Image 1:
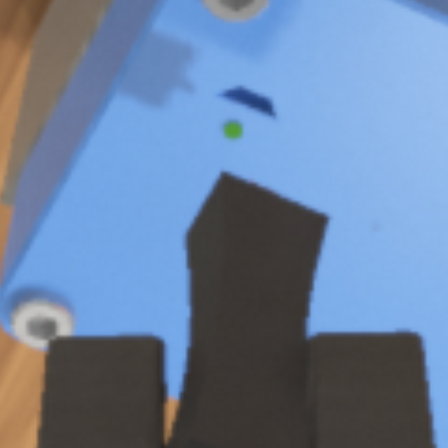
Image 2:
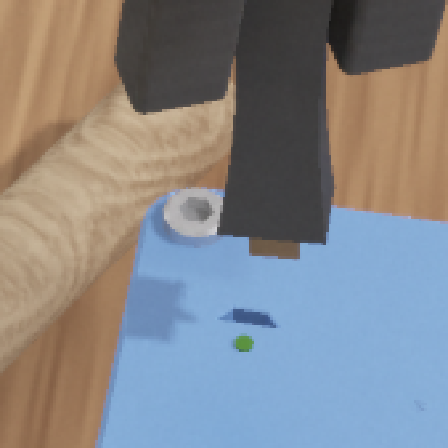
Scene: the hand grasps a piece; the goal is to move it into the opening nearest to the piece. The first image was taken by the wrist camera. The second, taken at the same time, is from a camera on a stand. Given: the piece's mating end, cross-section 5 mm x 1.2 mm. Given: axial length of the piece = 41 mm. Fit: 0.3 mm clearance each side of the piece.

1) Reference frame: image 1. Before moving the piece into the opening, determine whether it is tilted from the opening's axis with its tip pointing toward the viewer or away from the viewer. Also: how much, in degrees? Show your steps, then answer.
Tip at (259, 190)
30 mm back along its center line: (242, 400)
If it were straight, that would be at (254, 423)
The difference has a component of 22.1 px toward the viewer
At about 9.12 px/mm, that's 22.1 / 9.12 = 2.4 mm
Its tail end leans asin(2.4 / 30) = 5° that way, so its tip points away from the viewer
Answer: Away, 5°

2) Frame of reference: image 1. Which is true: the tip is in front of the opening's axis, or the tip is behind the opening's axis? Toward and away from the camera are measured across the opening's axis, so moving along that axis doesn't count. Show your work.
Image 1: tip at (259, 190), opening at (250, 100)
Image 2: tip at (274, 253), opening at (248, 316)
Let g be the gap along the axis, d the offset away from image 1's camera, and s the offset to the right in image 1
s ≈ 1.1 mm
In image 1 it looks 8.3 mm out along the axis: 0.57 g + 0.82 d = 8.3
In image 2 it looks 6.4 mm out along the axis: 0.64 g - 0.71 d + 0.29 s = 6.4
Solving: g = 11.7 mm, d = 2.0 mm
Answer: Behind

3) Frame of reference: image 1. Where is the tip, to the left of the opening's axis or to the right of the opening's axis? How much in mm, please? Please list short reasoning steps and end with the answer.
Tip at (259, 190), opening at (250, 100)
Gap along the axis ≈ 11.7 mm
Pushed straight in, it lands at (261, 117)
Its miss has a component of 11.2 px to the right
Scale that way ≈ 10.22 px/mm
Offset = 11.2 / 10.22 = 1.1 mm
Answer: Right, 1.1 mm

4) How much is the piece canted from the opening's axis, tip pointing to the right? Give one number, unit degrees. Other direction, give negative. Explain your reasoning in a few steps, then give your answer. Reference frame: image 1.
Tip at (259, 190)
30 mm back along its center line: (242, 400)
If it were straight, that would be at (254, 423)
The difference has a component of 12.9 px to the left
At about 12.7 px/mm, that's 12.9 / 12.7 = 1.0 mm
Its tail end leans asin(1.0 / 30) = 2° that way, so its tip points to the right
Answer: 2
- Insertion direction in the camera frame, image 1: [-0.01, -0.57, 0.82]
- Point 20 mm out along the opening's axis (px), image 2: (264, 184)
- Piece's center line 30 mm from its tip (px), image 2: (282, 26)
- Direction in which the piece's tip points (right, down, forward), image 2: [0.07, 0.65, 0.76]
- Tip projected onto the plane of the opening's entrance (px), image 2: (265, 328)

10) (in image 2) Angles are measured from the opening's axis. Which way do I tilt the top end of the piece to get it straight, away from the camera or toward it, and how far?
Toward the camera, 4 degrees

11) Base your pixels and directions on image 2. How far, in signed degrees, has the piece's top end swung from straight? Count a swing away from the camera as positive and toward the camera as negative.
+4°

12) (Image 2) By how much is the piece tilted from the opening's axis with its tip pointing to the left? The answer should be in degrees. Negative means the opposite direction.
-4

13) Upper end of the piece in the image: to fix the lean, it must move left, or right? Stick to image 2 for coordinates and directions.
right
